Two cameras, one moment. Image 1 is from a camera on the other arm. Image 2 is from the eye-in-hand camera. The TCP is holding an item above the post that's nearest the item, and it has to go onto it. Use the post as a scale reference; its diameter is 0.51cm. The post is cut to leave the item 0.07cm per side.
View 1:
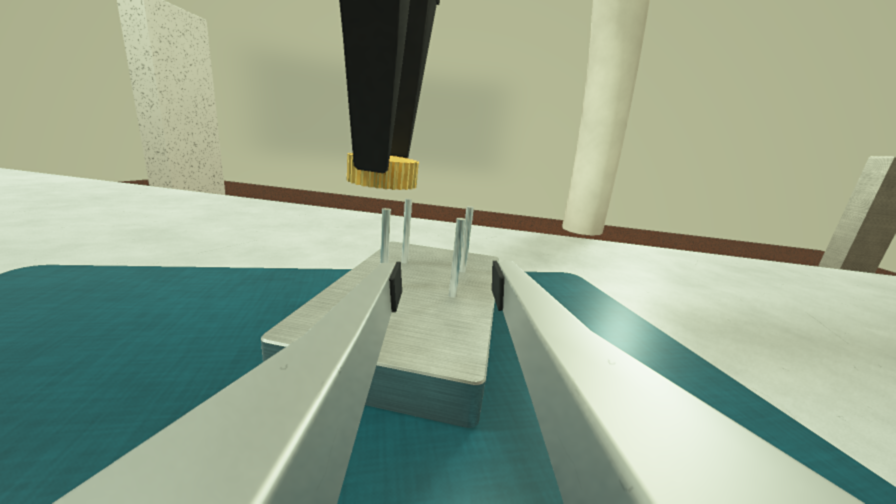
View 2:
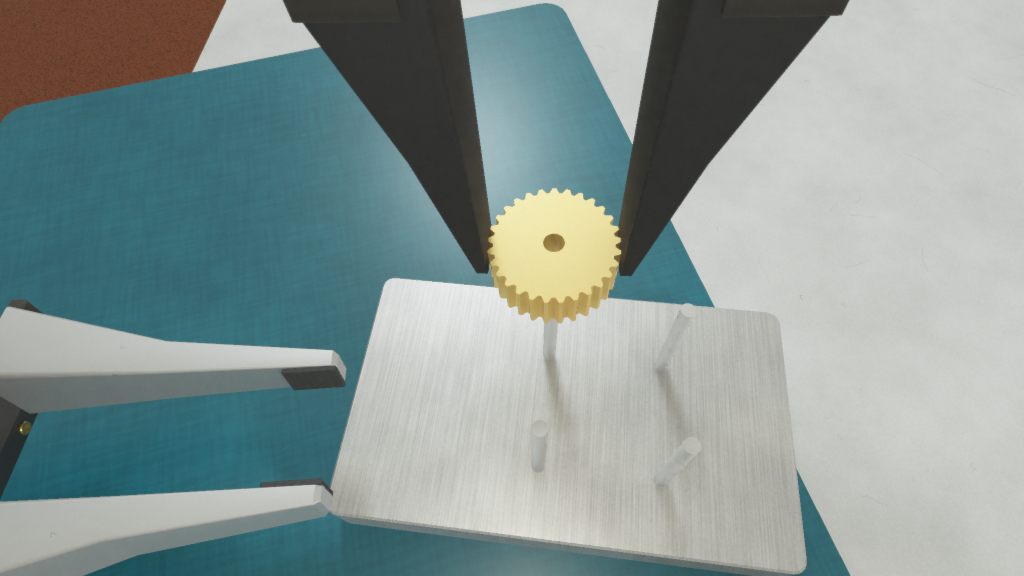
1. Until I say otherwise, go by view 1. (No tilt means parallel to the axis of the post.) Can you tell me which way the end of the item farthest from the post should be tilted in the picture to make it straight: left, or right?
Left
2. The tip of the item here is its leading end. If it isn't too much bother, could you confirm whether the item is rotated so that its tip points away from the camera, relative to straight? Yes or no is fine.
Yes
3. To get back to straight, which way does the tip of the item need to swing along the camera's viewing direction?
Toward the camera
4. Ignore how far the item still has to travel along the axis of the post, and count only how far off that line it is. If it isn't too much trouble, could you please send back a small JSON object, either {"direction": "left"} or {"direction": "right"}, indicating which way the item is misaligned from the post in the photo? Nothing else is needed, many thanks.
{"direction": "left"}
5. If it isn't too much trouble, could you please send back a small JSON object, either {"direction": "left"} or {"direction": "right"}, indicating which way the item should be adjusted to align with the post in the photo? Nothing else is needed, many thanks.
{"direction": "right"}
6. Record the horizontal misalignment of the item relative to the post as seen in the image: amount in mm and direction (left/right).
3 mm left
